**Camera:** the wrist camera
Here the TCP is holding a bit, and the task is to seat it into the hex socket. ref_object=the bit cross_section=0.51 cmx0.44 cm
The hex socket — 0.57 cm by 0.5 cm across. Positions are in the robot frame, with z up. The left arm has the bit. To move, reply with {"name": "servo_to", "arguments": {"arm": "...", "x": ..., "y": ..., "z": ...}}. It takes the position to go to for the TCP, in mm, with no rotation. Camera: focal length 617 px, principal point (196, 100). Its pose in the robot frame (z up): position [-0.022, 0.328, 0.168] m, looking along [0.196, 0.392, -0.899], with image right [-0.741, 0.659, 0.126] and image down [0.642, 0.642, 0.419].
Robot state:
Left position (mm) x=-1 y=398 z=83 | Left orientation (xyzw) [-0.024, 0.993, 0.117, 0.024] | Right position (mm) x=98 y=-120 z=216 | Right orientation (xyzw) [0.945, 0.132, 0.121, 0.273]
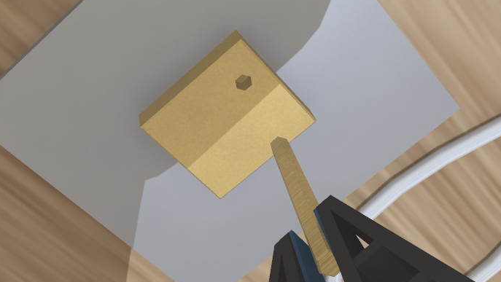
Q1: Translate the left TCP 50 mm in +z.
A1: {"name": "servo_to", "arguments": {"arm": "left", "x": -1, "y": 398, "z": 133}}
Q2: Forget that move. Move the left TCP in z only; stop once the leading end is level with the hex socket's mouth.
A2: {"name": "servo_to", "arguments": {"arm": "left", "x": -1, "y": 398, "z": 45}}
